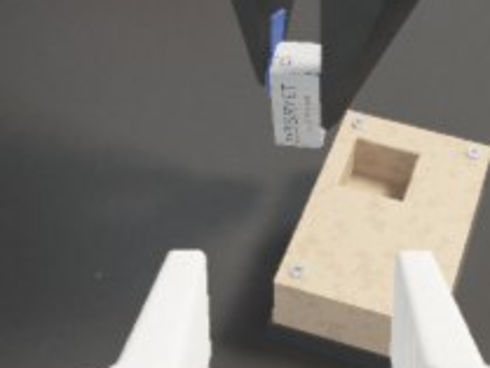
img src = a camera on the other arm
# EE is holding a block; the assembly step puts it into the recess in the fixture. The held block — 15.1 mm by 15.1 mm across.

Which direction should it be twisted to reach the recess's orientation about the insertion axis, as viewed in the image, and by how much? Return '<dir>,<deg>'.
clockwise,8.4
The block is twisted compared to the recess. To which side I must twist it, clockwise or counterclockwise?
Clockwise
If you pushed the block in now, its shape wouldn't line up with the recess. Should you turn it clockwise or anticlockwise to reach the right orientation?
Turn it clockwise.
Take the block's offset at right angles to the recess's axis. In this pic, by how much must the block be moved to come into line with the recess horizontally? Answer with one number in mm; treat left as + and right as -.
-26.3 mm
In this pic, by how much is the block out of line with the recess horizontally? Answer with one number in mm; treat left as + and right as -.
+26.3 mm
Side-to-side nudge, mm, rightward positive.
26.3 mm
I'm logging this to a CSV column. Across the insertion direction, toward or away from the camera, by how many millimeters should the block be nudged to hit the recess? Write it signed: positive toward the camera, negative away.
12.2
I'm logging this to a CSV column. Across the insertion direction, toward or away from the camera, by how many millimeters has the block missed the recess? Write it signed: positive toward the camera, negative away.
-12.2
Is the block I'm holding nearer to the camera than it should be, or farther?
It's farther than it should be.
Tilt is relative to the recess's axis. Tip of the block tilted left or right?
Right
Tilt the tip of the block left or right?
Left
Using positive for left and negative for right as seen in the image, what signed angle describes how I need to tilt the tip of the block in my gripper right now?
4.7°
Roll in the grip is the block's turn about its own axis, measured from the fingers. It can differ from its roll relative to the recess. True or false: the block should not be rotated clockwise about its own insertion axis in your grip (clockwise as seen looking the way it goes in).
False
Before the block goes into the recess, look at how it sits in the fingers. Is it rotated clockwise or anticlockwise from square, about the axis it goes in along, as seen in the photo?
It's rotated anticlockwise from square.
